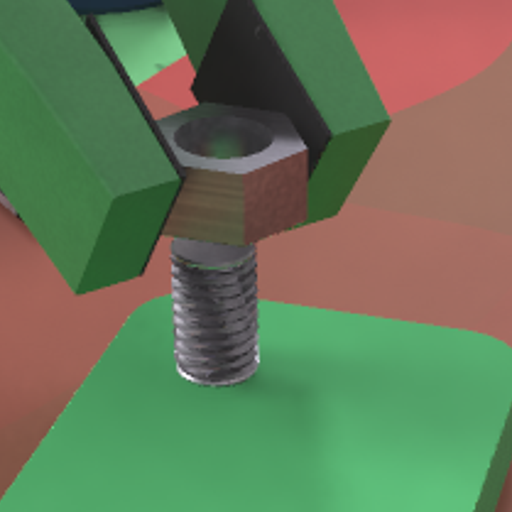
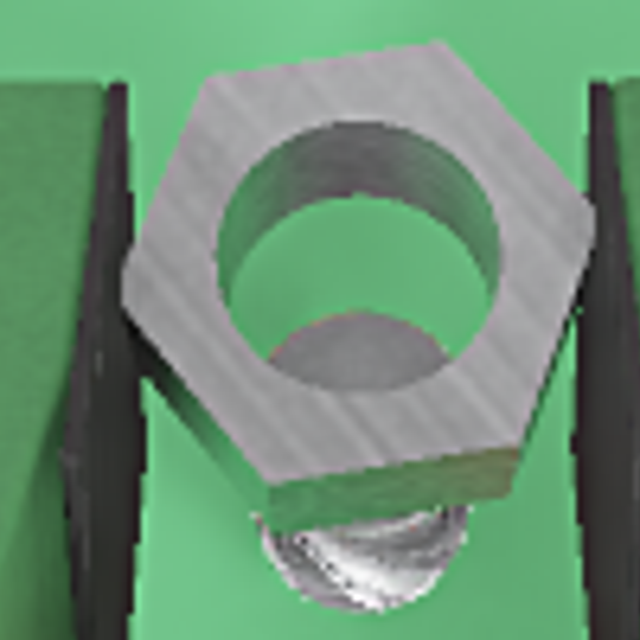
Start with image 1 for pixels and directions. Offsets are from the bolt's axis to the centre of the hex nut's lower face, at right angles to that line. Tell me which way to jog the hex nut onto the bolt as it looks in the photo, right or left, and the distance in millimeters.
Left, 2 millimeters
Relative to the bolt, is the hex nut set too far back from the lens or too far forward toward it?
Too far forward toward the lens, 3 mm.
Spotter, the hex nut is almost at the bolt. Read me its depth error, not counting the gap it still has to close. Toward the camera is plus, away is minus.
+3 mm
